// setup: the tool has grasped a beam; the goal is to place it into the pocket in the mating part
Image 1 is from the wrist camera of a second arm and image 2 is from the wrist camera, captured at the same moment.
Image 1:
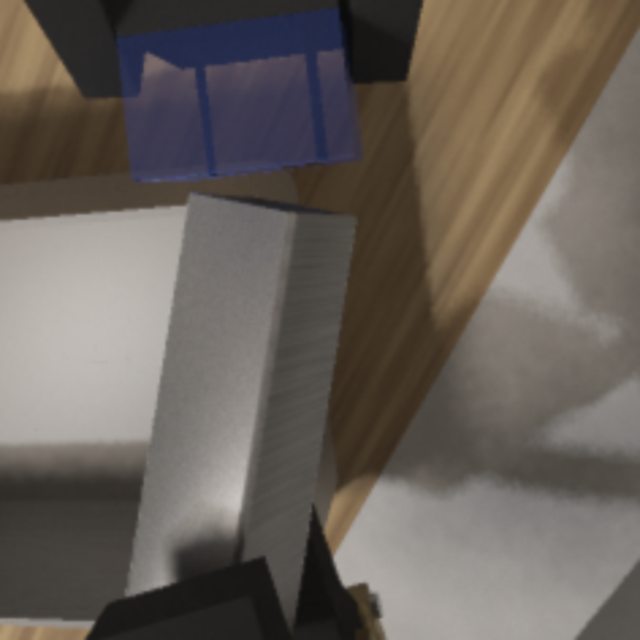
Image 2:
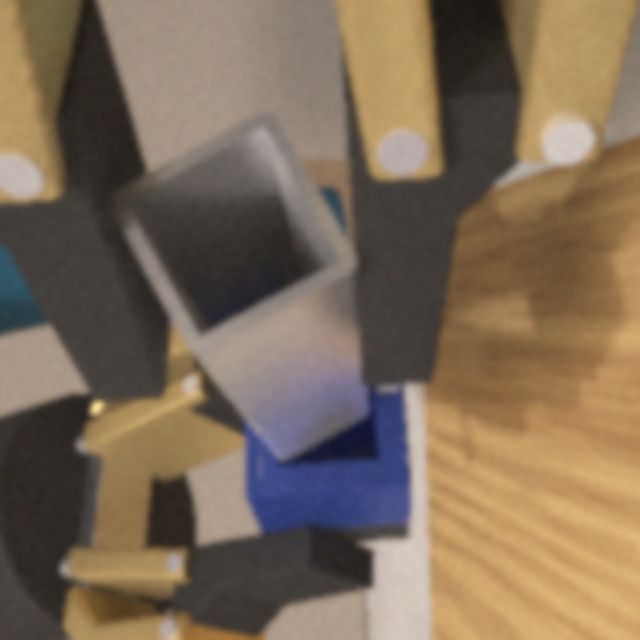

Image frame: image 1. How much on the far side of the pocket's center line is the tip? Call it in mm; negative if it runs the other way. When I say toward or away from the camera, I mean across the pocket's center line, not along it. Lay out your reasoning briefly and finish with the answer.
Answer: Image 1: tip at (275, 204), pocket at (262, 170)
Image 2: tip at (301, 393), pocket at (325, 416)
Let g be the gap along the axis, d the offset away from image 1's camera, and s the offset to the right in image 1
s ≈ 1.5 mm
In image 1 it looks 5.7 mm out along the axis: 1.0 g + 0.03 d = 5.7
In image 2 it looks -4.0 mm across the axis (right is positive): 0.96 d + 0.27 s = -4.0
Solving: g = 5.8 mm, d = -4.6 mm
So: -4.6
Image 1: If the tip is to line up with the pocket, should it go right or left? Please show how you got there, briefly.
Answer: Tip at (275, 204), pocket at (262, 170)
Gap along the axis ≈ 5.8 mm
Pushed straight in, it lands at (271, 168)
Its miss has a component of 9.5 px right
Scale that way ≈ 6.23 px/mm
Offset = 9.5 / 6.23 = 1.5 mm
So: left
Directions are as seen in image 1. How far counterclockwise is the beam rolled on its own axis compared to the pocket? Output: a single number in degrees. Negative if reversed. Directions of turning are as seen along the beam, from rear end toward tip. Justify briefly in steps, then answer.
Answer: Across its tip, its midline runs from (226, 195) to (329, 215)
Matched to the pocket, that would run from (214, 194) to (338, 214)
So it's rolled about 26° counterclockwise
So: 26
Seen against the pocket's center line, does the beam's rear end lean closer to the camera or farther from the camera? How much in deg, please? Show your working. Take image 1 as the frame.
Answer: If it were straight, the beam would be seen about 91° from end-on
It's seen about 94° from end-on
Its rear end leans 94 - 91 = 3° farther from the camera, so its tip points closer to the camera
So: farther, 3°
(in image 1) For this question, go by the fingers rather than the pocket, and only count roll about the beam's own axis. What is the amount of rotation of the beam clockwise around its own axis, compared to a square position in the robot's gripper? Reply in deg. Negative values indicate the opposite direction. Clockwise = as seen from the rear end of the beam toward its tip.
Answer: -26
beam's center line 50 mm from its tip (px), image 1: (226, 519)
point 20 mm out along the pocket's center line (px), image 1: (275, 291)
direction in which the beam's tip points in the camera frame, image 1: [0.15, -0.99, 0.01]
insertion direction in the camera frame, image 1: [-0.11, -0.99, 0.03]
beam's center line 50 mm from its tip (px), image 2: (267, 314)
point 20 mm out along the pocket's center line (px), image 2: (317, 365)
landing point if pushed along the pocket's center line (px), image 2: (303, 407)
